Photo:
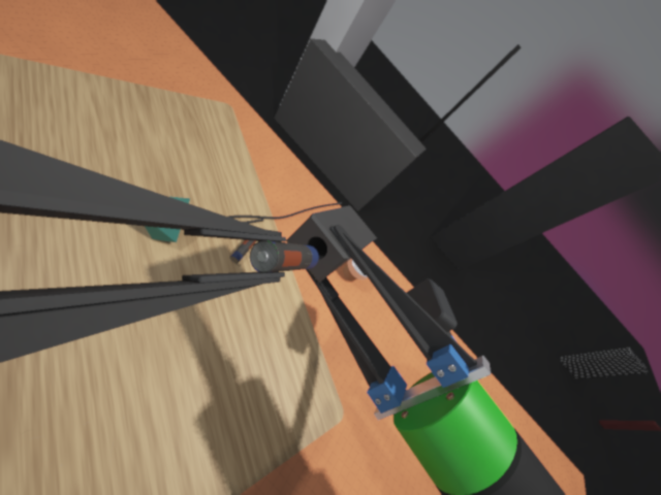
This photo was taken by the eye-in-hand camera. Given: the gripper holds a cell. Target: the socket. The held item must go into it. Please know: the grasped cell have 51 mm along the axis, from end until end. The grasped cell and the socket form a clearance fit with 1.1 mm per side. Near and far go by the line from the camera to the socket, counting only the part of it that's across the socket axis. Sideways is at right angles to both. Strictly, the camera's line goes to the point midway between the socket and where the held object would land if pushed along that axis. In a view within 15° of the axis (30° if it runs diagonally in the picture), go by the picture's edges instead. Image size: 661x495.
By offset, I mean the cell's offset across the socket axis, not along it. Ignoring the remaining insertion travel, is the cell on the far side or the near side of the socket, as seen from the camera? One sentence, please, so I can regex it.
It is on the near side.
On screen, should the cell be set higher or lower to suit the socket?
higher
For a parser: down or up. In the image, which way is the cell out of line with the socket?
down
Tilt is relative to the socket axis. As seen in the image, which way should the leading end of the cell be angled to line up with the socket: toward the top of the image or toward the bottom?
top
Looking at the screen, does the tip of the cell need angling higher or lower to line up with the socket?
Higher
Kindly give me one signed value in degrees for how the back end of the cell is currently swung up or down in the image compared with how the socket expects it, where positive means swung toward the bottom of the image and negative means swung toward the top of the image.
-10°
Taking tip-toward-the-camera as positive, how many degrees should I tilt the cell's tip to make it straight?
12 degrees
